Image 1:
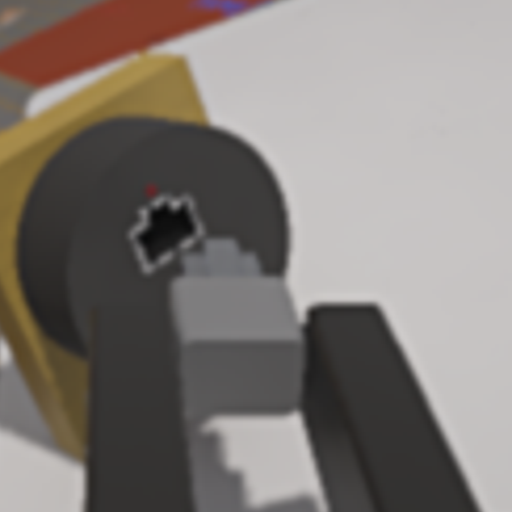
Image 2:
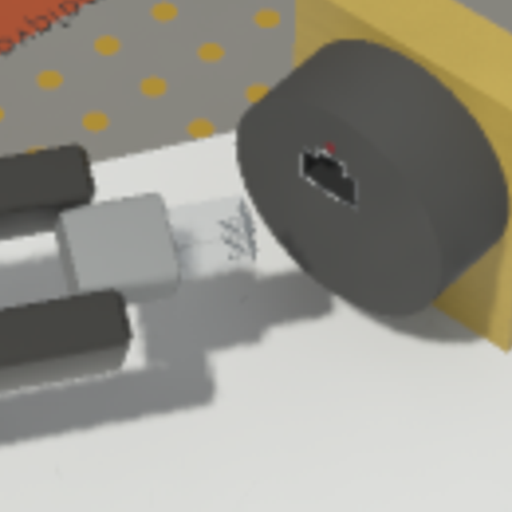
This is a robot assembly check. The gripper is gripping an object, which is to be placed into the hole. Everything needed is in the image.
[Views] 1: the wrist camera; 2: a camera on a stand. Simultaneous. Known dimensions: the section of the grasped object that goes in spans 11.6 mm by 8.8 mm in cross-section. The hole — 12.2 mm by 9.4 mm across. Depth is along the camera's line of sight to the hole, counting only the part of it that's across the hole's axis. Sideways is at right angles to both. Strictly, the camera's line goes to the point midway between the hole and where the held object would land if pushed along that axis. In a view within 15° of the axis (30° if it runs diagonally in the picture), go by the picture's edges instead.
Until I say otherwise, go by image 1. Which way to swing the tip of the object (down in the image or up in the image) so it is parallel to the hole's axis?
down
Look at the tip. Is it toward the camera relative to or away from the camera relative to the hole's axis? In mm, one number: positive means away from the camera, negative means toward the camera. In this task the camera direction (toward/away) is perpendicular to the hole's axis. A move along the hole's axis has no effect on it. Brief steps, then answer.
Image 1: tip at (217, 271), hole at (167, 233)
Image 2: tip at (248, 229), hole at (329, 178)
Let g be the gap along the axis, d the offset away from image 1's camera, and s the offset downward in image 1
s ≈ 3.5 mm
In image 1 it looks 9.4 mm out along the axis: 0.59 g + 0.8 d - 0.01 s = 9.4
In image 2 it looks 17.1 mm out along the axis: 0.85 g + 0.15 d + 0.5 s = 17.1
Solving: g = 18.4 mm, d = -1.8 mm
=> -1.8
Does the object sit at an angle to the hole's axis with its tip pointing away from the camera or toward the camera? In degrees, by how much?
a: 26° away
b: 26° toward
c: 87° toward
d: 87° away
a
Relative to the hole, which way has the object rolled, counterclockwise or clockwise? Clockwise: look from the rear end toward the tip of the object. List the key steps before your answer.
Across its tip, its midline runs from (181, 271) to (253, 271)
Matched to the hole, that would run from (183, 283) to (252, 259)
So it's rolled about 22° clockwise
=> clockwise
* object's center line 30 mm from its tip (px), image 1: (238, 365)
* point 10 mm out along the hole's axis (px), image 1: (201, 243)
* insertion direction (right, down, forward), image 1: [-0.51, -0.16, 0.85]
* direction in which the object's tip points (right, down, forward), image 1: [0.02, -0.37, 0.93]
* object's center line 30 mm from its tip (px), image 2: (87, 259)
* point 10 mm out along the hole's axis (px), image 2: (294, 210)
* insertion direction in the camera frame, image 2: [0.71, -0.56, 0.43]
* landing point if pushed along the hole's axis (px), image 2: (313, 173)
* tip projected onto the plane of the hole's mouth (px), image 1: (153, 250)
